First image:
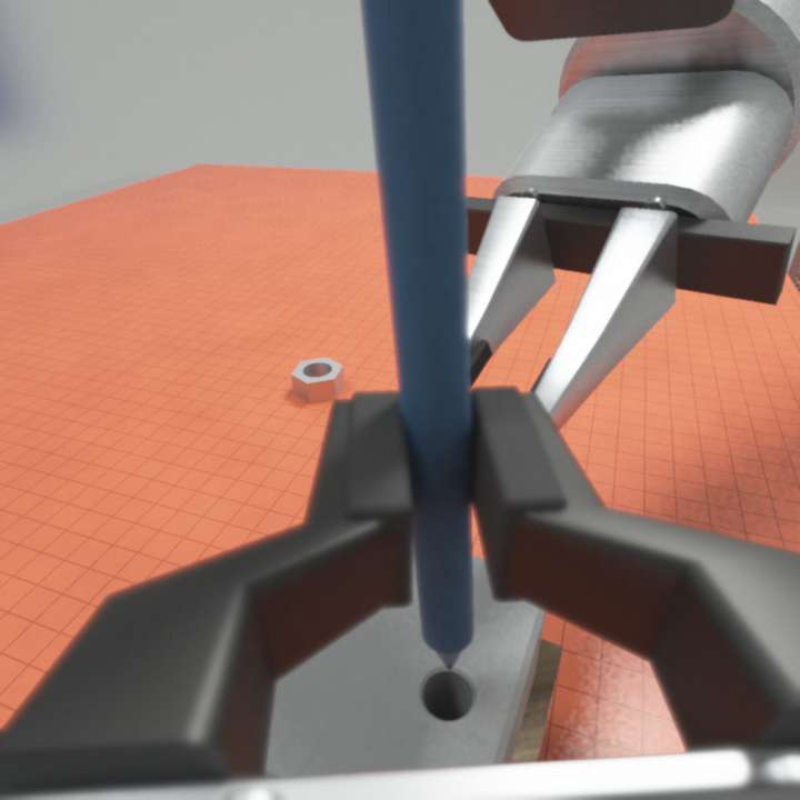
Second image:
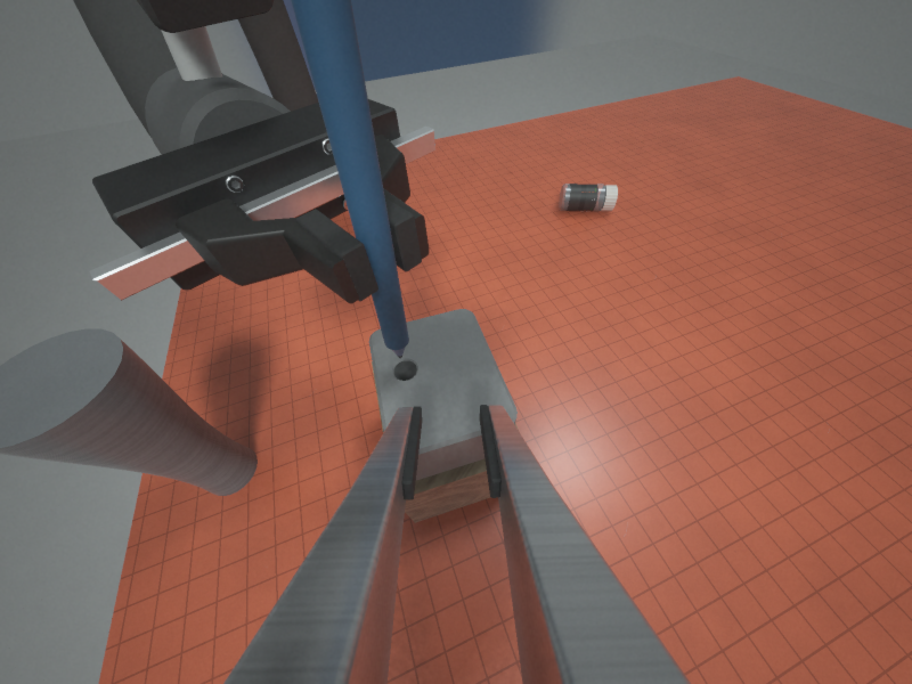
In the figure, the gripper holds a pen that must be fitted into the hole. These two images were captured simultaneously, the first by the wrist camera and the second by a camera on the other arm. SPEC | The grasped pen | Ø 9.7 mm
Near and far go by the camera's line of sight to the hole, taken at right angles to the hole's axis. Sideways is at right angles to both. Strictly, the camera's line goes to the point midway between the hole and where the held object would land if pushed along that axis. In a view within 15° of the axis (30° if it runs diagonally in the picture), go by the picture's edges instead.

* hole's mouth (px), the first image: (447, 693)
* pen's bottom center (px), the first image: (449, 667)
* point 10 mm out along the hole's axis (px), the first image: (448, 665)
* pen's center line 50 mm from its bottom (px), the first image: (438, 470)
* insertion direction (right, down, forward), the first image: [0.03, 0.84, 0.55]
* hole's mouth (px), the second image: (405, 369)
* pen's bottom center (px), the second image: (400, 357)
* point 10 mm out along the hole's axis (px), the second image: (401, 356)
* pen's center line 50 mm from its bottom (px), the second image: (379, 261)
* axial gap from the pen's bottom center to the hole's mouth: 9.6 mm
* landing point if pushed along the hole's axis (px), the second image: (404, 369)
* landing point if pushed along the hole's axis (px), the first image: (448, 694)
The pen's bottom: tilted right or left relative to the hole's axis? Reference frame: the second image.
left
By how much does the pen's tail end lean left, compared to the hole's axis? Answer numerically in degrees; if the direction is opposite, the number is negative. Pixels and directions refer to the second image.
-3.1
